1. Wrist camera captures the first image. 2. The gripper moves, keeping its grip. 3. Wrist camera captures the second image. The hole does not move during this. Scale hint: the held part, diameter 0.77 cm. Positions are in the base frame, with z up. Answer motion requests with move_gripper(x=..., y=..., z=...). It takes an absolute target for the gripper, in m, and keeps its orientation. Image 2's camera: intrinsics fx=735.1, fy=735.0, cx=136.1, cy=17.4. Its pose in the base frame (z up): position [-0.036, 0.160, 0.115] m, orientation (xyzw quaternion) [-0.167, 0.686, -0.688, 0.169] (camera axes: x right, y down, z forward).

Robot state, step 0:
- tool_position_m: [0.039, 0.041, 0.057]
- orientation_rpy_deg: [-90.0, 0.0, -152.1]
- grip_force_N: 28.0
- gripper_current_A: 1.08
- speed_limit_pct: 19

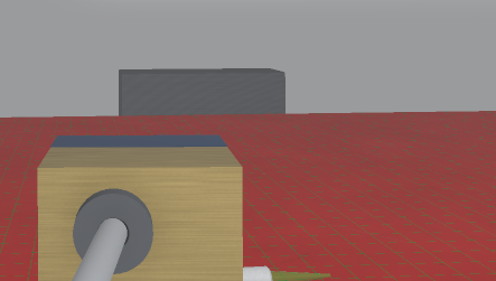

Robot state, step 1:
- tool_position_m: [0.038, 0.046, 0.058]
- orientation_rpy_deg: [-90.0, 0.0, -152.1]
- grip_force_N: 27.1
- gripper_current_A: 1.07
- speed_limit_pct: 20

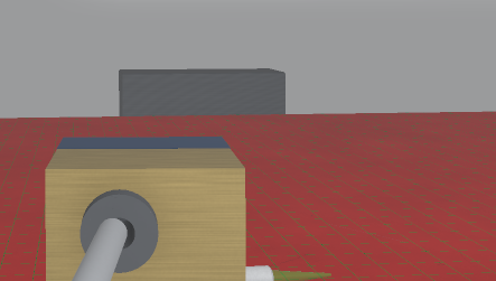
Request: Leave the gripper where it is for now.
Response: move_gripper(x=0.038, y=0.046, z=0.058)

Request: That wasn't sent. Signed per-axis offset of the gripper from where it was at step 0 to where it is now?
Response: [-0.001, 0.005, 0.001]
